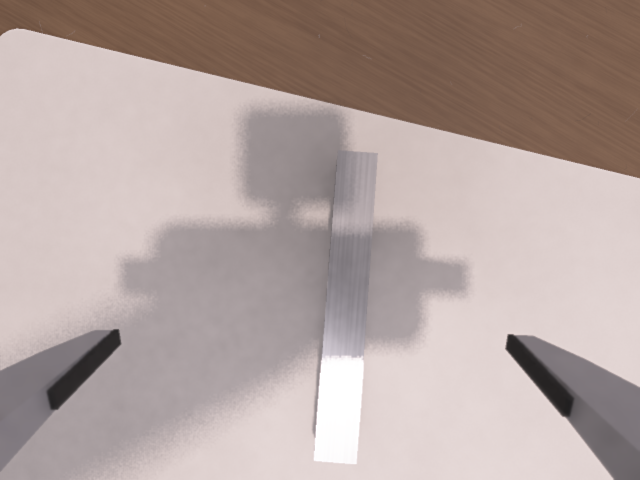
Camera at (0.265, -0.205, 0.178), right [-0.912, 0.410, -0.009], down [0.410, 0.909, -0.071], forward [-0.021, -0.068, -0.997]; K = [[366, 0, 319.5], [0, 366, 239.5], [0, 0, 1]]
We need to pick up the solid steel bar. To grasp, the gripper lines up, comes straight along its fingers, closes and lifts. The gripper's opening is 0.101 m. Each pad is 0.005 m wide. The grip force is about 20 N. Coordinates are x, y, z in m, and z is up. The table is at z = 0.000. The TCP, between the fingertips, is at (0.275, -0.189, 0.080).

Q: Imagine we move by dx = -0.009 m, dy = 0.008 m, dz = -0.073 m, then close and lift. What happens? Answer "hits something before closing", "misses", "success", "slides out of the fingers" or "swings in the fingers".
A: success

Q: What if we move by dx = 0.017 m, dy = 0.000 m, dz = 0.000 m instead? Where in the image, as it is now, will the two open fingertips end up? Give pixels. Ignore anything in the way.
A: (62, 362) and (448, 367)
